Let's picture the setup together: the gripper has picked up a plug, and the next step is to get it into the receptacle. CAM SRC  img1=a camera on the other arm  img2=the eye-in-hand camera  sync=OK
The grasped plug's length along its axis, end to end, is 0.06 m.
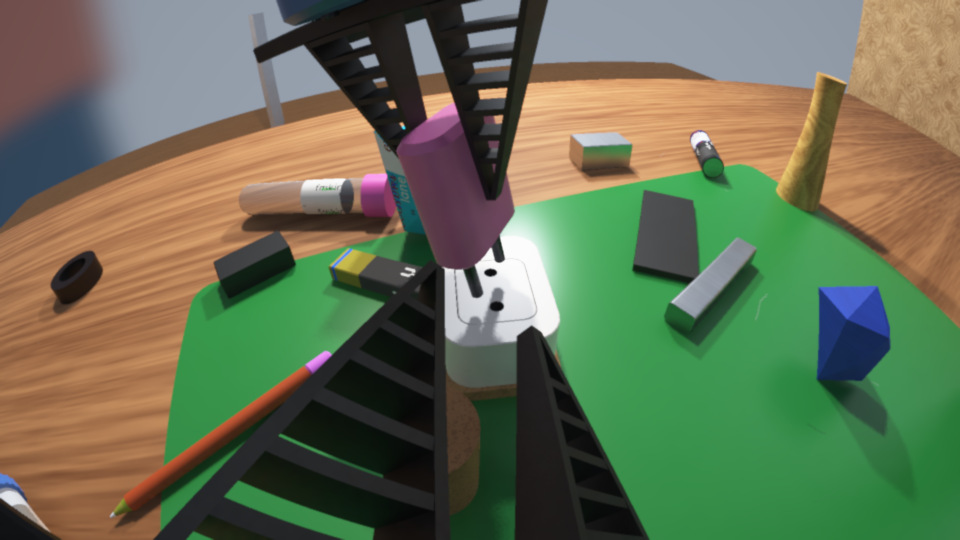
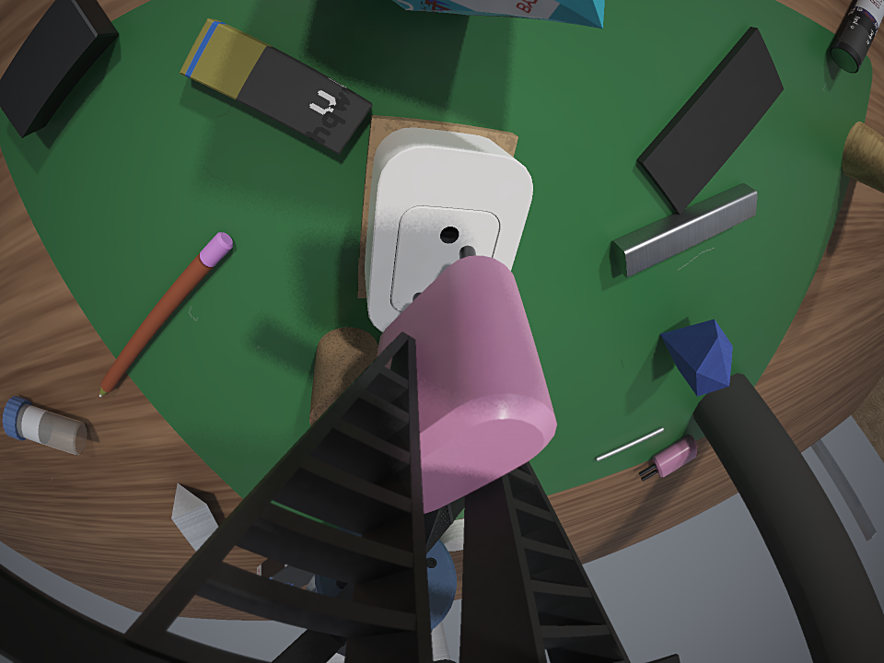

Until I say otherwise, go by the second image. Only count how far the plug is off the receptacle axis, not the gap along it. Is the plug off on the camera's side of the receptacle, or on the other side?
the camera's side
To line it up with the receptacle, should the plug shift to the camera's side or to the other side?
the other side
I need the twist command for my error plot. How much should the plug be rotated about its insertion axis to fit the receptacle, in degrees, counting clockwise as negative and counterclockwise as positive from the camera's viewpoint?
32°
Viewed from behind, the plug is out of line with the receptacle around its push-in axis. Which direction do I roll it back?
Counterclockwise
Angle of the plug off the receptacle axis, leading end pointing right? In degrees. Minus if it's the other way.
9
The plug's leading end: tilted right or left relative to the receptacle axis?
Right
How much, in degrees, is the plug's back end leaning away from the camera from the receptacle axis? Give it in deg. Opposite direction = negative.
-6
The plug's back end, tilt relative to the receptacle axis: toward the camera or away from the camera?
Toward
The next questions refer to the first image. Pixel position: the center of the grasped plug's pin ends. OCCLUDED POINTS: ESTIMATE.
(489, 277)
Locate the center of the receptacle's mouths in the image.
(493, 288)
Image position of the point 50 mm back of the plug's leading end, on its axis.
(453, 150)
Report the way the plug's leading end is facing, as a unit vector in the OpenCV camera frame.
[0.22, 0.76, 0.62]
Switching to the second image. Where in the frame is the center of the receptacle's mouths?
(443, 265)
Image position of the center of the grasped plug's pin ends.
(443, 275)
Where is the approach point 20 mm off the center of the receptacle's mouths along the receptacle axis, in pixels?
(460, 307)
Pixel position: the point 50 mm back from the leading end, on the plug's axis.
(447, 425)
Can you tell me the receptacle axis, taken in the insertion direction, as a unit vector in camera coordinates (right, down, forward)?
[-0.19, -0.65, 0.73]
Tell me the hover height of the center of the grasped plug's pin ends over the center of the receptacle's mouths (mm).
5.7 mm
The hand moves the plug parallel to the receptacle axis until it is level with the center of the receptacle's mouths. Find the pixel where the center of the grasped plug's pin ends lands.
(438, 264)
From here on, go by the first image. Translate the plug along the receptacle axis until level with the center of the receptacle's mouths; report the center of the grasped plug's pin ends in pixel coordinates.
(489, 288)
